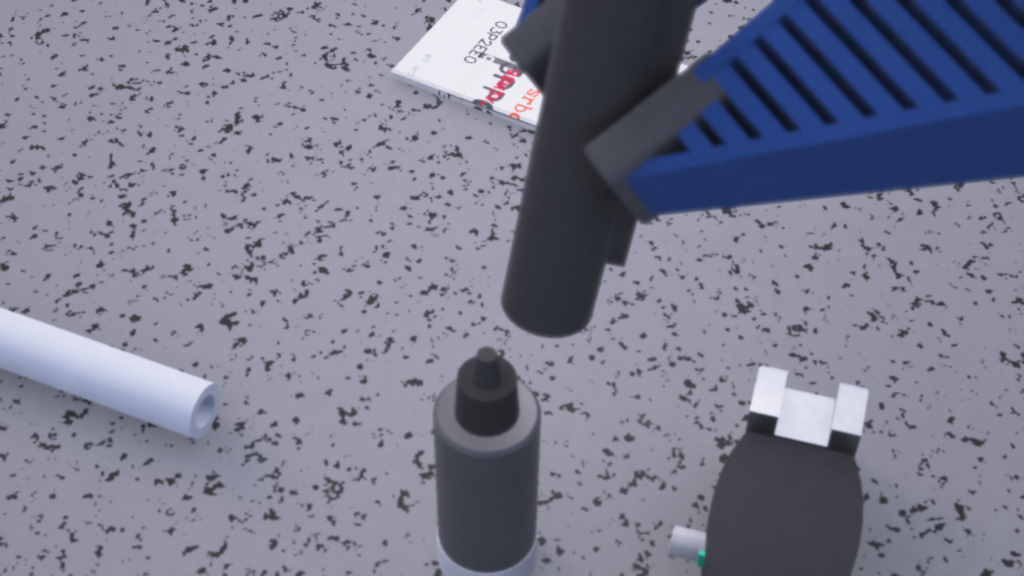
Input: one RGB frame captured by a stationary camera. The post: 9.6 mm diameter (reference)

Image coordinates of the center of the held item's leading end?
[546, 306]
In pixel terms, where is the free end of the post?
[486, 354]
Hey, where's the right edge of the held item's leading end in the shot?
[592, 312]
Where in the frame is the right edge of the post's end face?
[497, 354]
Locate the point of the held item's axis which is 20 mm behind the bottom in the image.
[573, 192]
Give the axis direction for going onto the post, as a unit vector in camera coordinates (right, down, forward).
[-0.01, 0.67, 0.74]
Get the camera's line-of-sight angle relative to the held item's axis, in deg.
47
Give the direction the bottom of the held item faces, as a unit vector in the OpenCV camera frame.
[-0.15, 0.72, 0.68]
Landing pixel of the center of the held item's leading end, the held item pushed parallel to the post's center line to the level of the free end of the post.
[543, 366]
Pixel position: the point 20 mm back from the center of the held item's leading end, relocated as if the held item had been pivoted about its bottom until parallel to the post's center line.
[550, 199]
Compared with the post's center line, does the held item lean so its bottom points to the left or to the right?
left
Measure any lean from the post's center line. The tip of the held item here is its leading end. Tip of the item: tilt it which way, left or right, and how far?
8° to the right
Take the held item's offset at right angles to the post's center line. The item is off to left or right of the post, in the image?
Right
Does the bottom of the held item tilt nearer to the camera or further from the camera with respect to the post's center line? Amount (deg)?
5° nearer
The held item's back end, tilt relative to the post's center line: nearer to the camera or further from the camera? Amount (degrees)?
5° further
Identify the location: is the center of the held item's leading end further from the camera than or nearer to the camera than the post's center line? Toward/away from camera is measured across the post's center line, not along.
nearer
